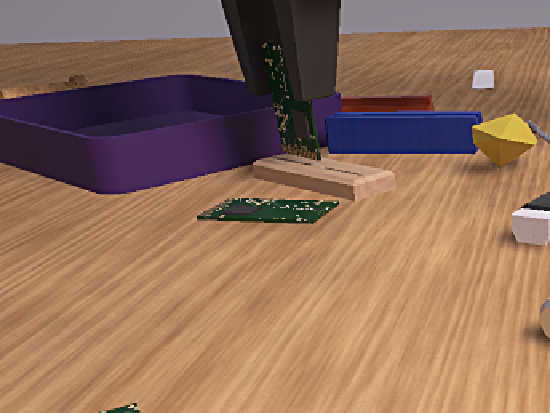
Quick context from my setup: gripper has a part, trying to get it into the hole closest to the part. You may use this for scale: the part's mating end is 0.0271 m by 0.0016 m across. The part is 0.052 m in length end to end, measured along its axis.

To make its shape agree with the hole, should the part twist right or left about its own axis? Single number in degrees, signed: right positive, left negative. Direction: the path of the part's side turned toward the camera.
0

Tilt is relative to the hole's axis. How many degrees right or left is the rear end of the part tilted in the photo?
3° left.

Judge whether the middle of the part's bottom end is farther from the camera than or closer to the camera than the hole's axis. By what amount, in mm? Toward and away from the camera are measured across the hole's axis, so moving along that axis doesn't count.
Unclear from this view: probably between 6.0 mm closer and 9.0 mm farther. A closer look or another angle would help.

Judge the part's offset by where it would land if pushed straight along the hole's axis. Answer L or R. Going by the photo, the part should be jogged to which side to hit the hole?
L

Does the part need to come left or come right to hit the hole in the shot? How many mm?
Left, 4.1 mm

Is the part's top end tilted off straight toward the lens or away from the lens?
Toward the lens, 6 degrees.

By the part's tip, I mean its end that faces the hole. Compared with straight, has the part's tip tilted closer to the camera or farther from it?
Farther from the camera.
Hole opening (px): x=293, y=161
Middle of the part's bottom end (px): x=301, y=156
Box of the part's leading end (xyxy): [283, 151, 321, 161]
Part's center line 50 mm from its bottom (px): x=282, y=48
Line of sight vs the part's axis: 72°
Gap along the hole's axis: 2.3 mm
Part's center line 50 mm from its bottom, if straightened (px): x=288, y=46
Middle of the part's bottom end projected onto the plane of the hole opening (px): x=302, y=161
